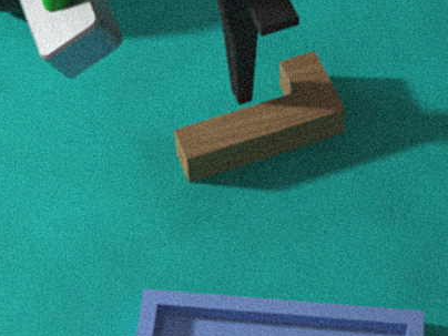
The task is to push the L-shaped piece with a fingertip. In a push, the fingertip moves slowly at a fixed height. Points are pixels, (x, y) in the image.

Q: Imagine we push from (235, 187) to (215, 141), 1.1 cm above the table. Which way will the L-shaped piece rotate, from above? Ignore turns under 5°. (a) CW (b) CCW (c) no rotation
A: a
